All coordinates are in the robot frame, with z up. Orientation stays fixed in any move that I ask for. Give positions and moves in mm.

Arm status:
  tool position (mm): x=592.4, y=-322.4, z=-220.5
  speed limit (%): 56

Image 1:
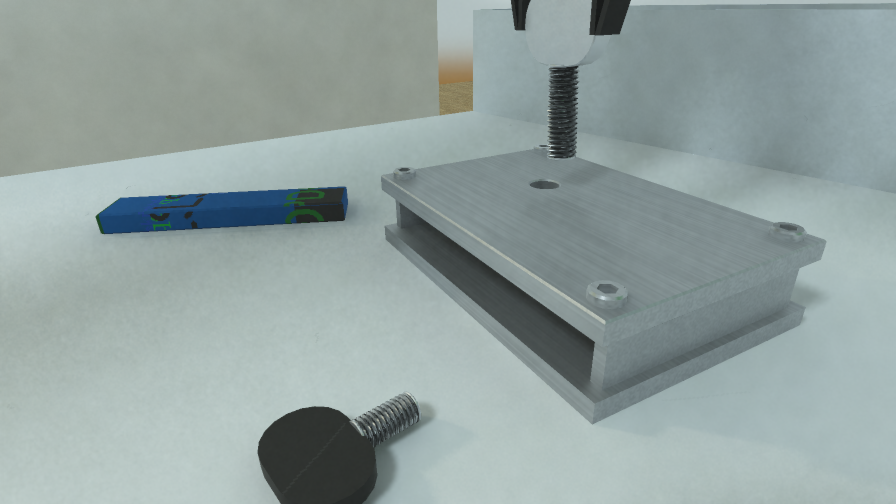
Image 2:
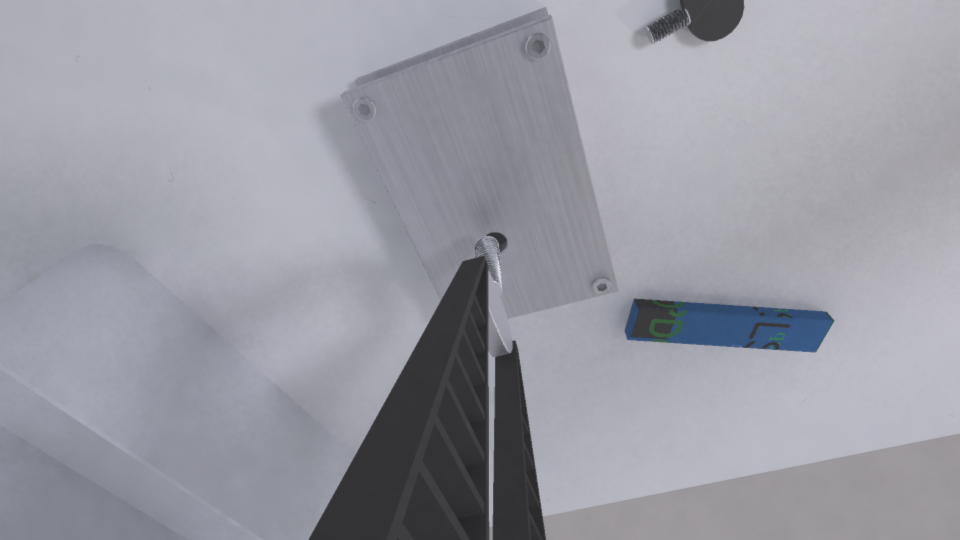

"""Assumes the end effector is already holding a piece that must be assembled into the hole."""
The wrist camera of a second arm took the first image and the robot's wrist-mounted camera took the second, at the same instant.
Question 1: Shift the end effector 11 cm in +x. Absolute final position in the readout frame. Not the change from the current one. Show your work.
Now at x=592.4, y=-322.4, z=-220.5
Move by x=110.0, y=0.0, z=0.0
x: 592.4 + 110.0 = 702.4
y: -322.4 + 0.0 = -322.4
z: -220.5 + 0.0 = -220.5
So: x=702.4, y=-322.4, z=-220.5
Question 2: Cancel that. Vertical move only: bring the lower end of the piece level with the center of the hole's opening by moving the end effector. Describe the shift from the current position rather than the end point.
x=0.0, y=0.0, z=-8.8
